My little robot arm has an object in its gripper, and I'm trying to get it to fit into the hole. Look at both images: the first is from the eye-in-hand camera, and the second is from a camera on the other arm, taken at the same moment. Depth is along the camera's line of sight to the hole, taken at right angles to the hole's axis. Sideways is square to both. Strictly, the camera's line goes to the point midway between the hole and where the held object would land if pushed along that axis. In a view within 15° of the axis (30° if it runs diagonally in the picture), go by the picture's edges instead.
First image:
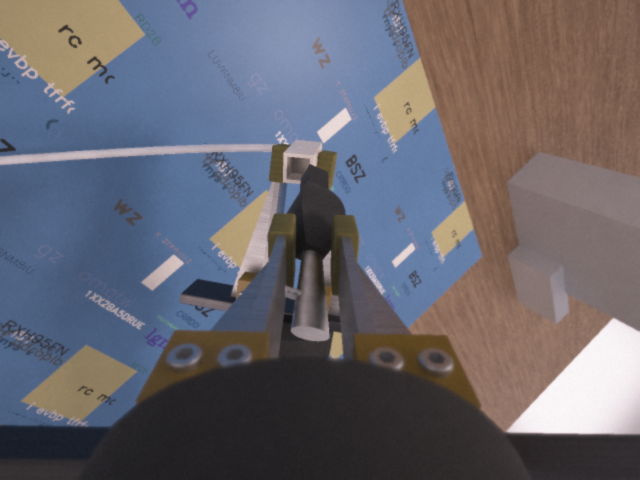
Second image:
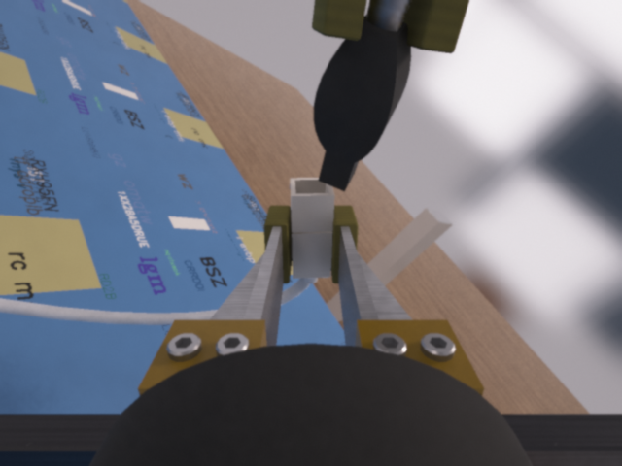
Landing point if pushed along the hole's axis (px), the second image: (335, 187)
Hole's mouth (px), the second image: (311, 186)
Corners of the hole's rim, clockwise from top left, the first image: (287, 156), (310, 158), (308, 181), (286, 179)
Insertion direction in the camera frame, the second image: [-0.01, 0.84, 0.54]
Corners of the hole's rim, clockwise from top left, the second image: (295, 179), (325, 179), (329, 193), (295, 193)
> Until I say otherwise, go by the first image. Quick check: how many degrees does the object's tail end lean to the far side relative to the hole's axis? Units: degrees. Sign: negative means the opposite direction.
+15.9
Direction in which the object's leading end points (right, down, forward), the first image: [0.00, -0.72, 0.69]
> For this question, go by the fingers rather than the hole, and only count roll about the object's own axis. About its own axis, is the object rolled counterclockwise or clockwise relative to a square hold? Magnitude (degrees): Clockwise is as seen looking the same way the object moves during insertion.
Clockwise, 26.4°
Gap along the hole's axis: 3 mm
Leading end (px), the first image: (314, 175)
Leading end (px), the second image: (336, 177)
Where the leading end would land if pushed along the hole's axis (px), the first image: (315, 173)
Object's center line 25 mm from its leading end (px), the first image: (313, 211)
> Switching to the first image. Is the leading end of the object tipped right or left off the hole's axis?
Left
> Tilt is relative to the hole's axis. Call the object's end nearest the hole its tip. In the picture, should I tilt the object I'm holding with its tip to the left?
No
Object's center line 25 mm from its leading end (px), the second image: (355, 115)
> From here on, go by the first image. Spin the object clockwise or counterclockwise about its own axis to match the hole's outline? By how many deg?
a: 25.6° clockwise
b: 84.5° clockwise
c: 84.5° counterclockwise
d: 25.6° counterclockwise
d
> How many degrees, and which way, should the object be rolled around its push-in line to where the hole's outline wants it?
25.6° counterclockwise.
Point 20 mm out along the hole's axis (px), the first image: (290, 180)
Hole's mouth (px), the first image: (298, 169)
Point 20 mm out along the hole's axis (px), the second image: (312, 128)
